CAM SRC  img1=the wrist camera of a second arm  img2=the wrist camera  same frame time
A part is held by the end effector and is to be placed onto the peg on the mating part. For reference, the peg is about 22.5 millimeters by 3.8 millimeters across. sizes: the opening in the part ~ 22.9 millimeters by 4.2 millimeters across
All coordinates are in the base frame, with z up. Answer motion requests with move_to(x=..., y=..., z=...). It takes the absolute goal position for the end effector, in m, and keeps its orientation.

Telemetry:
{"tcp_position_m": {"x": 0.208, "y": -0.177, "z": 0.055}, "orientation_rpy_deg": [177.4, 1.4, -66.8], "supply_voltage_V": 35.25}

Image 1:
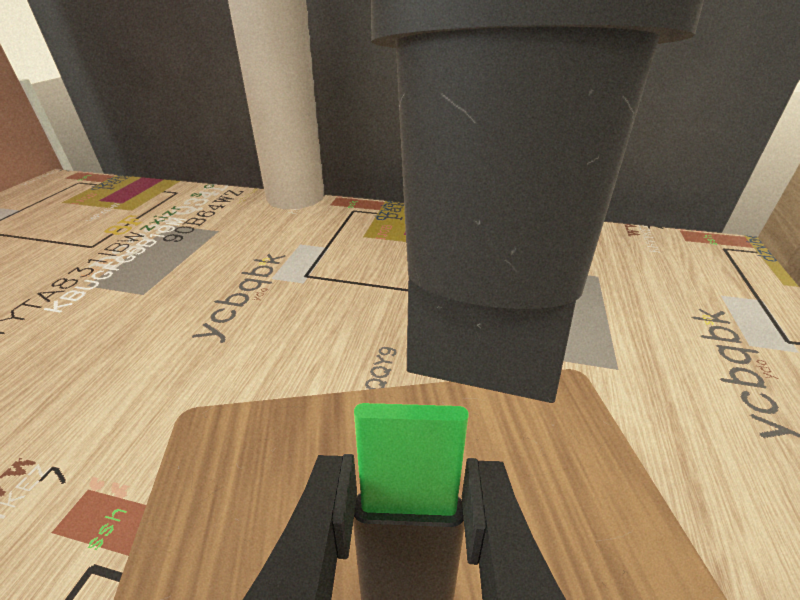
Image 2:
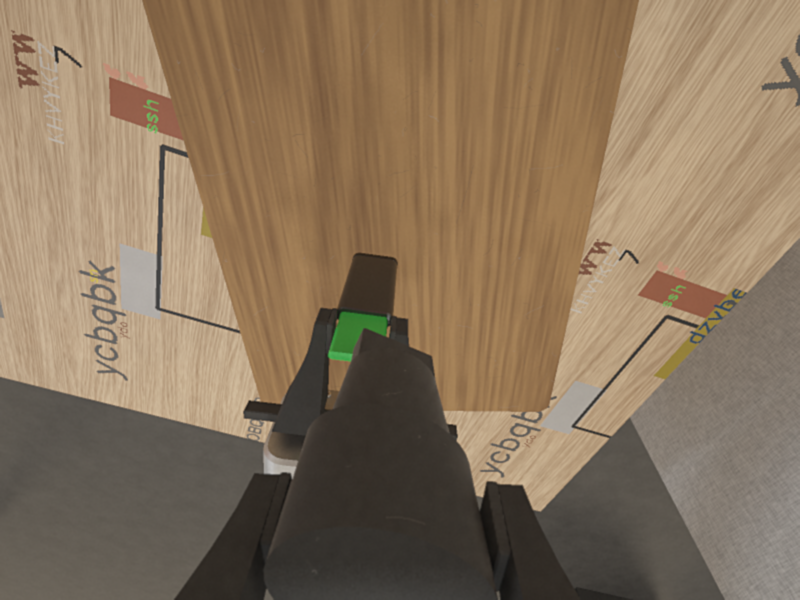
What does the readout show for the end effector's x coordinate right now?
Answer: 0.208
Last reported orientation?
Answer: [177.4, 1.4, -66.8]
